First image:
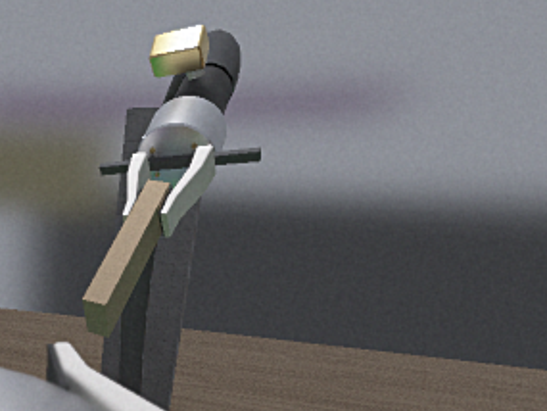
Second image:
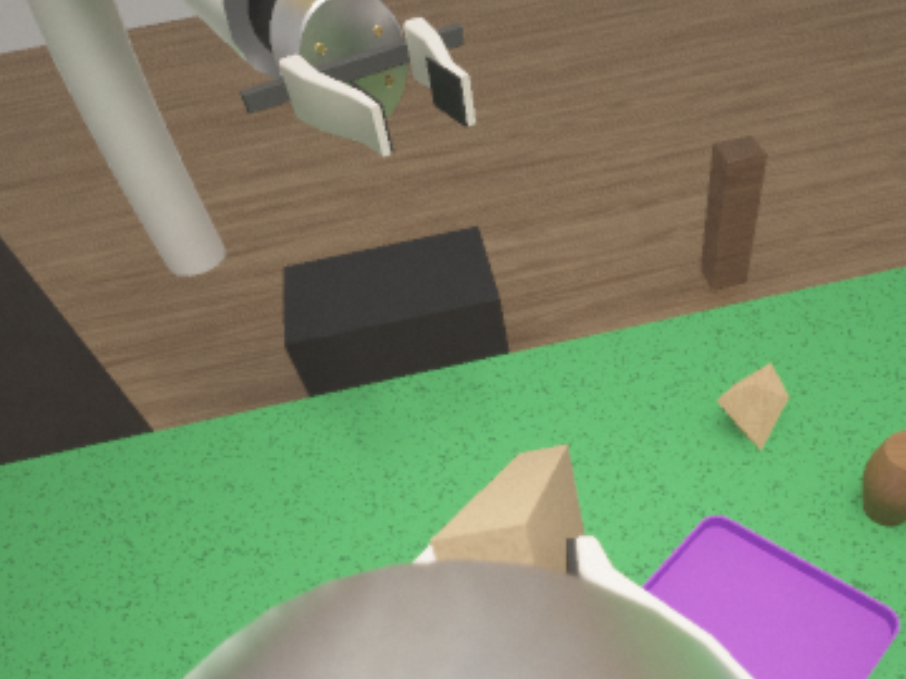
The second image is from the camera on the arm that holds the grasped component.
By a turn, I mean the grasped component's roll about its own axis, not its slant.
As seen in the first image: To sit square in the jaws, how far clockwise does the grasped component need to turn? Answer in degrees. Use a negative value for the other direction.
-11
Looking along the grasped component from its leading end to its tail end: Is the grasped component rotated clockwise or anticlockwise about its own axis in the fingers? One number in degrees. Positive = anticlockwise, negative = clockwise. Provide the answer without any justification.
-11
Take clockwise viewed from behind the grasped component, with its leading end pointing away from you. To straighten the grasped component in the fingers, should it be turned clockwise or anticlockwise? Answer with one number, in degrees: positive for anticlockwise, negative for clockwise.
-11
